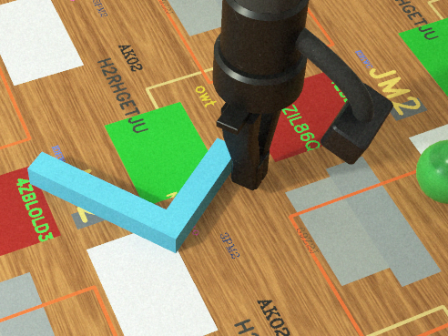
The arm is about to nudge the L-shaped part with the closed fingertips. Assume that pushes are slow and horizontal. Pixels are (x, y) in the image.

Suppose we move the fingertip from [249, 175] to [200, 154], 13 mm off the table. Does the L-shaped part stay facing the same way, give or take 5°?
No.
